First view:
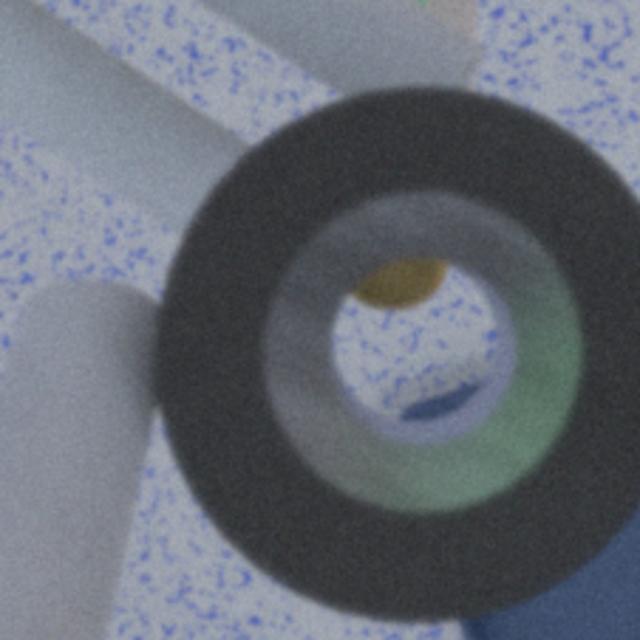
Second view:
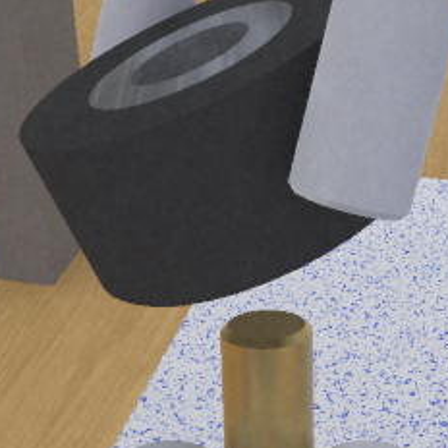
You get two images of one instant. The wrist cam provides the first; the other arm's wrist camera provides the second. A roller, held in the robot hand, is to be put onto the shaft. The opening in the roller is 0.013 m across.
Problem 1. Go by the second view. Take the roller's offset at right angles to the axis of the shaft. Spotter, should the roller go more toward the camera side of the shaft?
Yes
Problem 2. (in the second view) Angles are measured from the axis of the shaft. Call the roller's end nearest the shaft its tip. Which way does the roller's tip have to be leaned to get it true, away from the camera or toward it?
Toward
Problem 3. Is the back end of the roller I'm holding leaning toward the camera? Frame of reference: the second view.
Yes.
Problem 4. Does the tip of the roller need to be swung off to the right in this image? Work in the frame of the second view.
No.
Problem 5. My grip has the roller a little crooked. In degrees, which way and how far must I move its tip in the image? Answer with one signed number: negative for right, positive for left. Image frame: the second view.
23°
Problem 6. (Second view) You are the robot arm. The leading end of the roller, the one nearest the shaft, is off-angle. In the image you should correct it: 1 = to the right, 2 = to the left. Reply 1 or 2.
2
